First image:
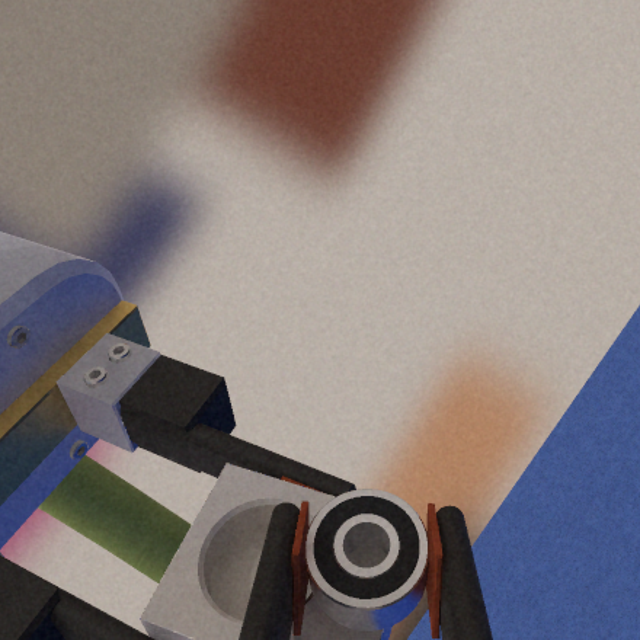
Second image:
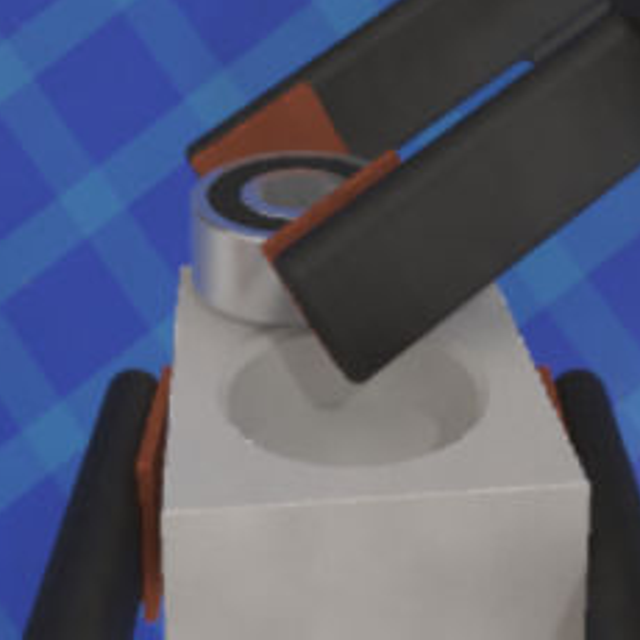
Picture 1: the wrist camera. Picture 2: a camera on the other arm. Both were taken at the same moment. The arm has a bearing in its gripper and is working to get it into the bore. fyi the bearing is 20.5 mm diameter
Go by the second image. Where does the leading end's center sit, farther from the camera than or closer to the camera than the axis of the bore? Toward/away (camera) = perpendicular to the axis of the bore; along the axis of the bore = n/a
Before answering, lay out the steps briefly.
The second image: leading end at (298, 268), bore at (353, 384)
The first image: leading end at (368, 567), bore at (263, 557)
Let g be the gap along the axis, d the offset away from the second image's camera, and s the offset to the right in the second image
s ≈ -4.8 mm
In the second image it looks 10.6 mm out along the axis: 0.86 g + 0.51 d + 0.01 s = 10.6
In the first image it looks -6.5 mm out along the axis: 0.45 g - 0.58 d - 0.68 s = -6.5
Solving: g = 1.6 mm, d = 18.1 mm
Answer: farther
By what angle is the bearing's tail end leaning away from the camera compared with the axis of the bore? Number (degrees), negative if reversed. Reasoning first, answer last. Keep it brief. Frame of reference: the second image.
Leading end at (298, 268)
10 mm back along its center line: (297, 172)
If it were straight, that would be at (297, 171)
The difference has a component of 1.5 px closer to the camera
At about 3.96 px/mm, that's 1.5 / 3.96 = 0.4 mm
Its tail end leans asin(0.4 / 10) = 2° that way, so its leading end points farther from the camera
Answer: -2
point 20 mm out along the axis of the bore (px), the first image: (250, 497)
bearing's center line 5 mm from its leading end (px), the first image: (367, 553)
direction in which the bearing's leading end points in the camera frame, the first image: [0.04, 0.76, 0.65]
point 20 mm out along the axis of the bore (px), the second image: (352, 156)
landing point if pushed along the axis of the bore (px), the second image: (298, 284)
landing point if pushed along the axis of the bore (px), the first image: (368, 571)
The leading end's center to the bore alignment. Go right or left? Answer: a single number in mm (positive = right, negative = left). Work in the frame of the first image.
-17.8
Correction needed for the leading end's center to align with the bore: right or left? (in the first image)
left
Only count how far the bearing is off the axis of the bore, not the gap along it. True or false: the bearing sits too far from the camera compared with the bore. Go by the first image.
False
